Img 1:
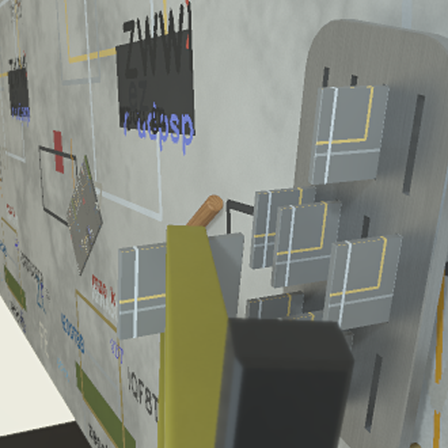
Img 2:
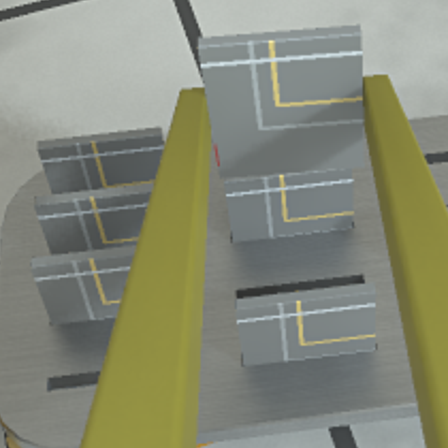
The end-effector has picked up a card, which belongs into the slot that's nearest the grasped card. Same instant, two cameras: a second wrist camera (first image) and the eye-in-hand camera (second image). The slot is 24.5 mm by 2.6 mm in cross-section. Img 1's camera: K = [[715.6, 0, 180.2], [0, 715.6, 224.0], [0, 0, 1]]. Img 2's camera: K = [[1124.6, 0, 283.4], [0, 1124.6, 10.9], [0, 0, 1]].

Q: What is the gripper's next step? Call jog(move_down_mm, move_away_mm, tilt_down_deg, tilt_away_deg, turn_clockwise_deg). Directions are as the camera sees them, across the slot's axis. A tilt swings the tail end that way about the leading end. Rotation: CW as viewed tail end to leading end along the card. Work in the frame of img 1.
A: jog(0.0, 0.2, -1, 0, -3)
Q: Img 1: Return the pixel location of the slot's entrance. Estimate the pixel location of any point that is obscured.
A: (361, 258)
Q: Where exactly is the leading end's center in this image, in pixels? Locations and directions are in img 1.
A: (239, 276)
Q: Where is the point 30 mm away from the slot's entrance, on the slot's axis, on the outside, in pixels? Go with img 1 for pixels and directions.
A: (264, 272)
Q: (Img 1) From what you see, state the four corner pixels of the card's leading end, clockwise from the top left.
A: (241, 232), (245, 235), (237, 319), (233, 314)
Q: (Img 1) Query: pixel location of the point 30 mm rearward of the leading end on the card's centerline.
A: (126, 294)
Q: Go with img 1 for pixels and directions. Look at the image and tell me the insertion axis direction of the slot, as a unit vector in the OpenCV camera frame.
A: [0.92, -0.11, 0.37]
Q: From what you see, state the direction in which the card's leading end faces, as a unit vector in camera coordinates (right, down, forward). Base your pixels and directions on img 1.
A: [0.92, -0.12, 0.36]
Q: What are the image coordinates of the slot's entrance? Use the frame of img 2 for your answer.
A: (300, 288)
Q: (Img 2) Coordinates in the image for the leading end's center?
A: (291, 168)
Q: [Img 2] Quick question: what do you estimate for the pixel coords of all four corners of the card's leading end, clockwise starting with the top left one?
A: (219, 169), (363, 157), (364, 167), (219, 179)
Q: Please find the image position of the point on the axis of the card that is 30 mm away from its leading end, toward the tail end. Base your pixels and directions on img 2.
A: (280, 44)
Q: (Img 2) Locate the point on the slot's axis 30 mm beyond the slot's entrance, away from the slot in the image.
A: (293, 194)
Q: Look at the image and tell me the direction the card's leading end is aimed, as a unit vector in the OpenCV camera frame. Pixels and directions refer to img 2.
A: [0.06, 0.71, 0.70]
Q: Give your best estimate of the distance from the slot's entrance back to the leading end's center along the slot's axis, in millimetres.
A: 37 mm
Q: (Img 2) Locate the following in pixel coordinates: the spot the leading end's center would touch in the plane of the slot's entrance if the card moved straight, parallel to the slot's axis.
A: (300, 289)
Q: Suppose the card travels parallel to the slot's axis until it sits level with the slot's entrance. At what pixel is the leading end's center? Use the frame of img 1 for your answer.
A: (361, 258)
